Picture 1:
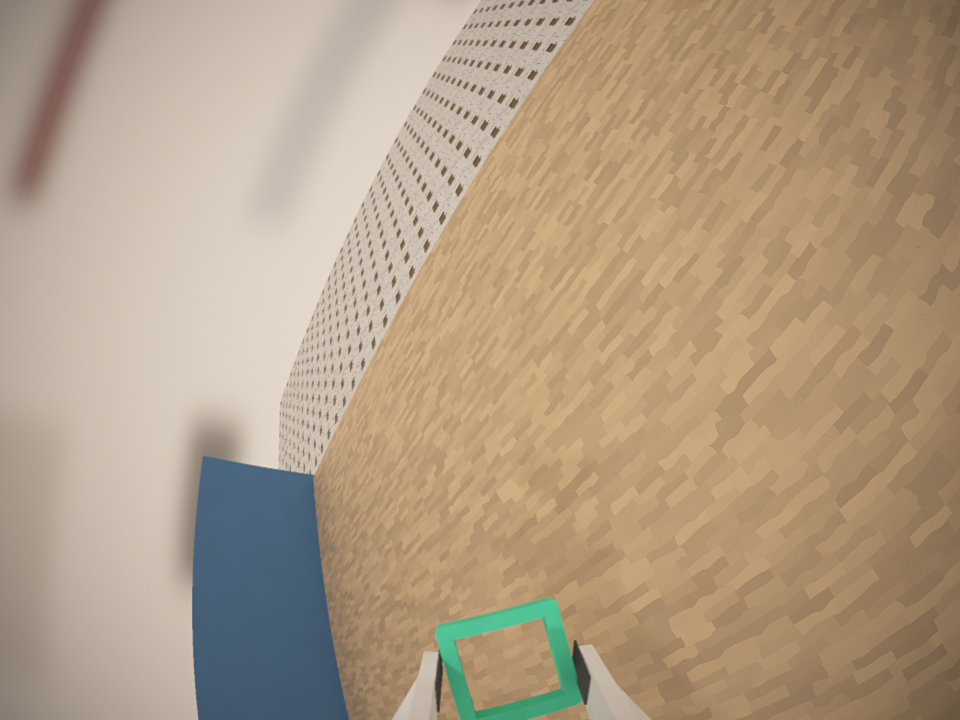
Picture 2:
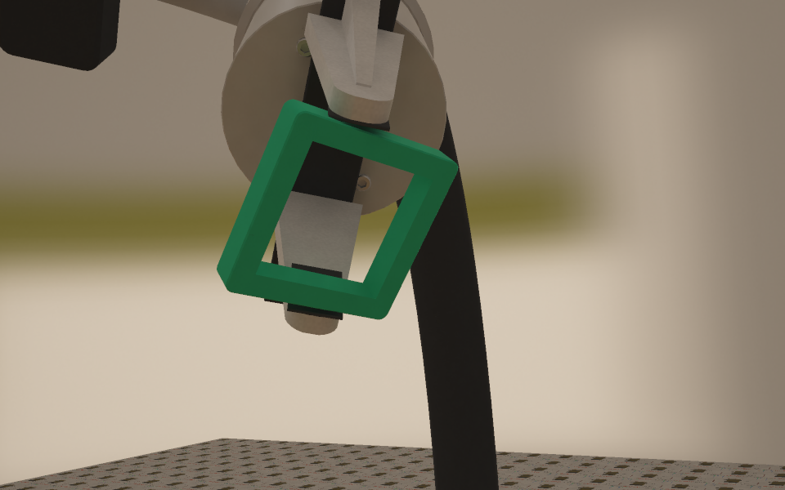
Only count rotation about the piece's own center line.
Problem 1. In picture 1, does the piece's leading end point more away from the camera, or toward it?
away
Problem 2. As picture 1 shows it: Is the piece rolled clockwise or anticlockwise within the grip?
anticlockwise
